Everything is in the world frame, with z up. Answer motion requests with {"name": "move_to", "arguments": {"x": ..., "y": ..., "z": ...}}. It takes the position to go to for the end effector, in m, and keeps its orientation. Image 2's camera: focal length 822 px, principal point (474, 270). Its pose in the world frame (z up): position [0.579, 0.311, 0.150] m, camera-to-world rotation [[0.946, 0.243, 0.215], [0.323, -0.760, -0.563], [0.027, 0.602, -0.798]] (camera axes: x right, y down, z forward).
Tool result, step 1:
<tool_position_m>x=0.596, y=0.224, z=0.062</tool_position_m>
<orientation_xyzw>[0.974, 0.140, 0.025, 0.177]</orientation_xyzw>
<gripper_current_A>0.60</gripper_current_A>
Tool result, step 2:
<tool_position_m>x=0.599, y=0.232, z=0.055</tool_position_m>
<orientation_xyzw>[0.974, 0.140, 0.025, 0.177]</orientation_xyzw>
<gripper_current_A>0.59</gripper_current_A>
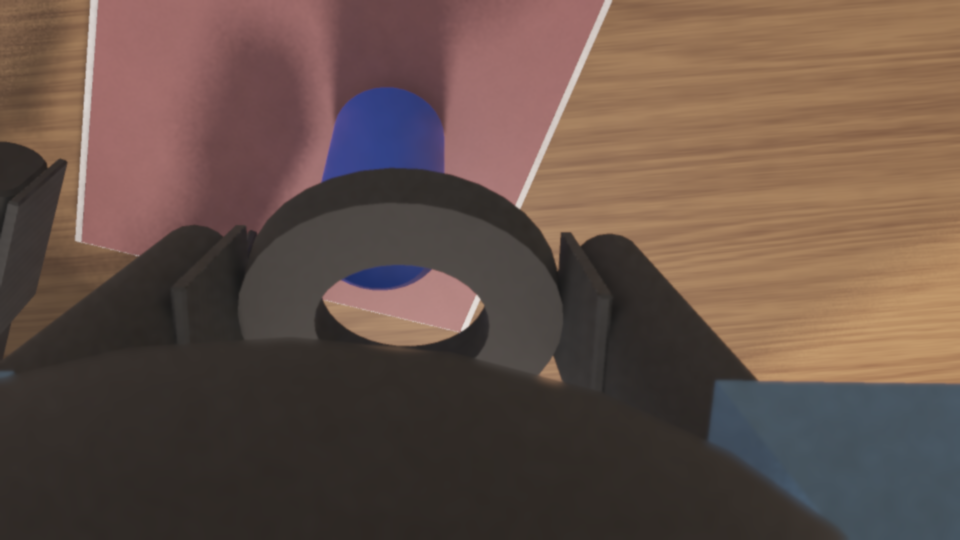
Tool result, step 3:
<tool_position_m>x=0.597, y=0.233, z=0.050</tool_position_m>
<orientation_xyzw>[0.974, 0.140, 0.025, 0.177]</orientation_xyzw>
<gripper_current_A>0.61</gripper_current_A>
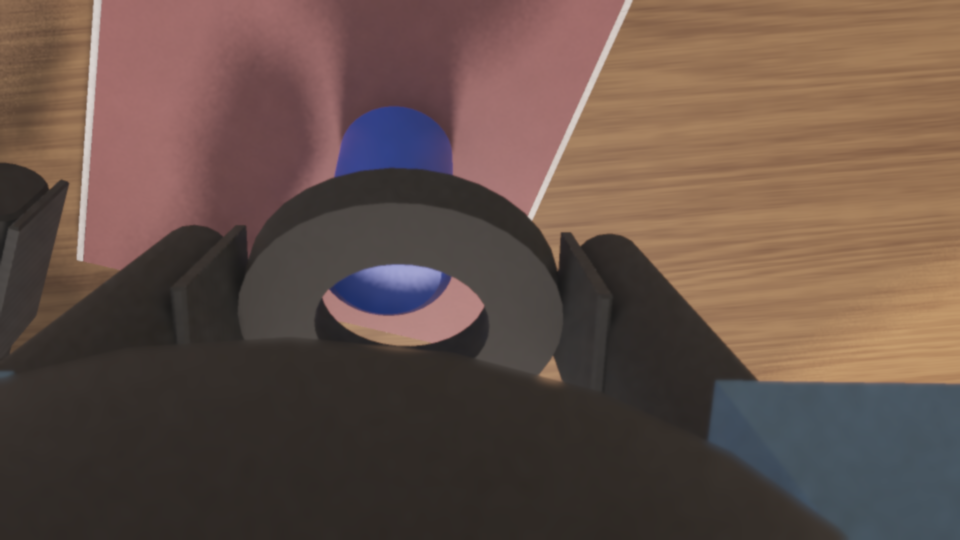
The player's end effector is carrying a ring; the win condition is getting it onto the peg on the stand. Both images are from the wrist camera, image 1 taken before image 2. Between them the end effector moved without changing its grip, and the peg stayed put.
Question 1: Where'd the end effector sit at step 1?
x=0.596, y=0.224, z=0.062
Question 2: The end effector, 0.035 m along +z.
{"name": "move_to", "arguments": {"x": 0.597, "y": 0.233, "z": 0.085}}
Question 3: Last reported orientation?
[0.974, 0.140, 0.025, 0.177]
